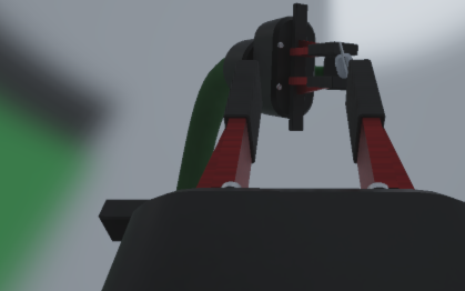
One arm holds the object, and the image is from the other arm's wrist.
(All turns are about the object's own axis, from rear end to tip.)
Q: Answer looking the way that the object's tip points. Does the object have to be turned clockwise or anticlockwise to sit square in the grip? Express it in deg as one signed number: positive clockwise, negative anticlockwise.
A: -17

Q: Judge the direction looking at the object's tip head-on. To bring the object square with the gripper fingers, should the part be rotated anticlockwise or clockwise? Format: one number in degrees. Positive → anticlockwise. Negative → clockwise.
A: -17
